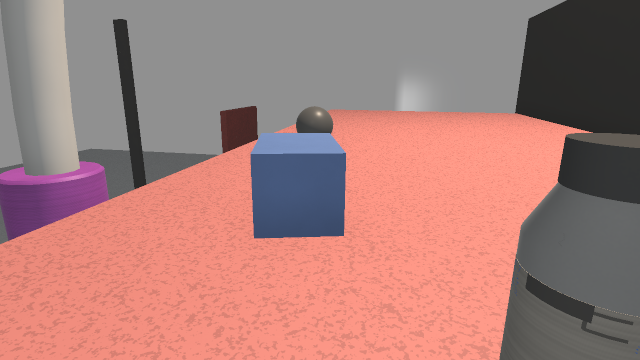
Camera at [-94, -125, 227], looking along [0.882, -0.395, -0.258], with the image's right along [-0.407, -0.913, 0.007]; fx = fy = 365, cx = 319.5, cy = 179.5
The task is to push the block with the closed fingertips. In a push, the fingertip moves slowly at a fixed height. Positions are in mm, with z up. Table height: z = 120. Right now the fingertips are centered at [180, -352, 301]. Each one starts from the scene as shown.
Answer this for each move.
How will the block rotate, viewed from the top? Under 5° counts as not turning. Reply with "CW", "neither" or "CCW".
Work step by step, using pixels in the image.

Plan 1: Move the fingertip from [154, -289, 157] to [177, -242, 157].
Center of mass: [297, 177]
Path: [379, 171] to [315, 170]
Looking along the push, its line passes 1 mm right of the center of mass.
That leaves almost no lever to turn it.
Answer: neither

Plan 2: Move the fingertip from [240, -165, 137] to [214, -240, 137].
Center of mass: [297, 177]
Path: [211, 184] to [297, 183]
Looking along the push, its line passes 33 mm left of the center of mass.
Pushing on the left turns it clockwise.
Answer: CW

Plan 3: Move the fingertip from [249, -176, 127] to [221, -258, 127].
Center of mass: [297, 177]
Path: [222, 190] to [313, 189]
Looking along the push, its line passes 45 mm left of the center of mass.
Pushing on the left turns it clockwise.
Answer: CW
